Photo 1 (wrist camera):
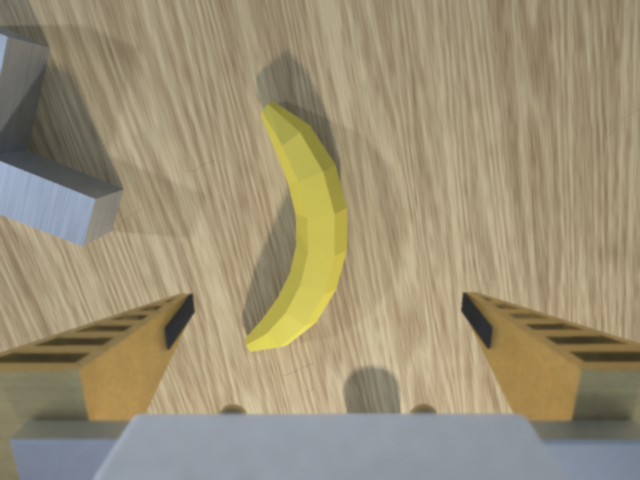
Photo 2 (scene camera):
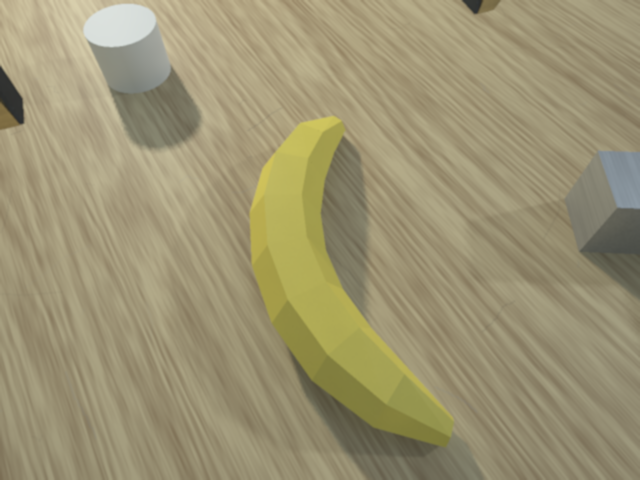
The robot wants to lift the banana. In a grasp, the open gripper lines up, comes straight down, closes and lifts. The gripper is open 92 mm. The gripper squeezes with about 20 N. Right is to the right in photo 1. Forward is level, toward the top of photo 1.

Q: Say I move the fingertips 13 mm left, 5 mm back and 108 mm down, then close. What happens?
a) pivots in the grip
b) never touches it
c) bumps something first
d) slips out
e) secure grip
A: e

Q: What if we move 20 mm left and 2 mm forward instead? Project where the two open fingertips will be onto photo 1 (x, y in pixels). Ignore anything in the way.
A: [135, 296] and [402, 295]

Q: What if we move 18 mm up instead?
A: [175, 328] and [480, 327]

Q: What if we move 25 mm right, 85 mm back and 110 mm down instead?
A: [294, 350] and [435, 350]

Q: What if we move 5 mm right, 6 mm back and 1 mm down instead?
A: [211, 317] and [474, 316]

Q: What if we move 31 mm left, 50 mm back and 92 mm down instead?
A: [197, 314] and [351, 313]

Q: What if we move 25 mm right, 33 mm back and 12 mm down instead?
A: [274, 367] and [509, 367]

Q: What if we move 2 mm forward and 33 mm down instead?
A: [217, 265] and [436, 264]

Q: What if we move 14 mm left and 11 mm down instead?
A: [166, 289] and [413, 288]
